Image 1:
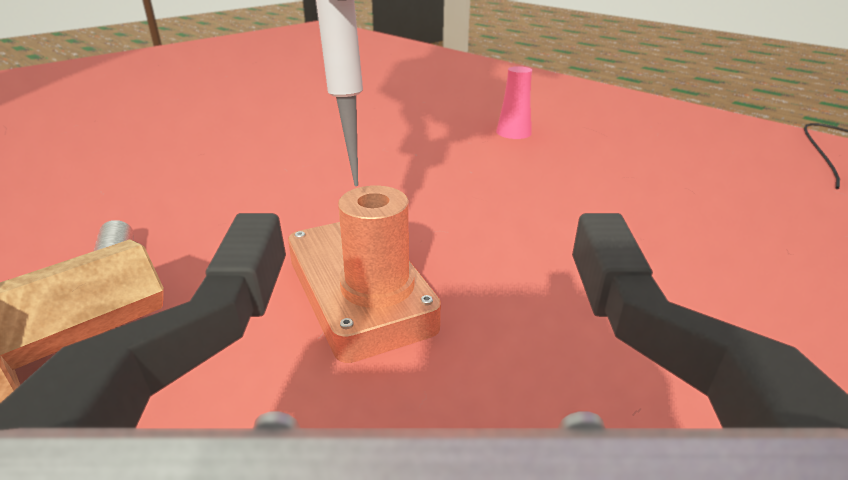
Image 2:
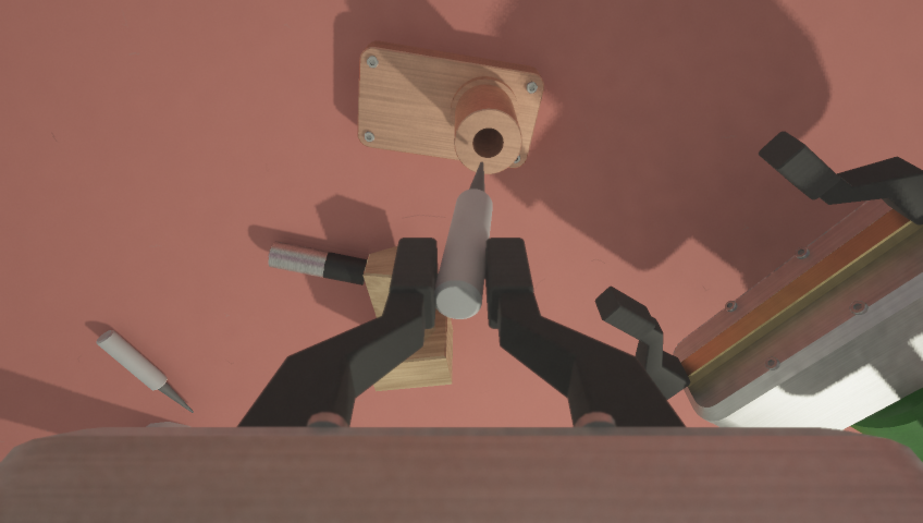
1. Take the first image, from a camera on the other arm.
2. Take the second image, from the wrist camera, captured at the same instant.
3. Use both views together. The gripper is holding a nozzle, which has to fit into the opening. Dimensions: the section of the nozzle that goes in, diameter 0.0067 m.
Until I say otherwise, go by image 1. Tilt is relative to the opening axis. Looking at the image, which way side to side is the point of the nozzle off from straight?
Right
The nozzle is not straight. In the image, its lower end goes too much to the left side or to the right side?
right
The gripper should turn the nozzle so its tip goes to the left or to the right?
So the tip goes to the left.
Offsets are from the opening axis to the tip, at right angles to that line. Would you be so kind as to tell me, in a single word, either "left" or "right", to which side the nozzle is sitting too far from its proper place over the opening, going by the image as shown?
left
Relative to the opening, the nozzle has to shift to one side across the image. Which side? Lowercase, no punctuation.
right
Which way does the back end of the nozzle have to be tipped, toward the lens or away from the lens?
Toward the lens
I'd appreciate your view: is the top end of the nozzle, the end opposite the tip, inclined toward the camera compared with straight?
No
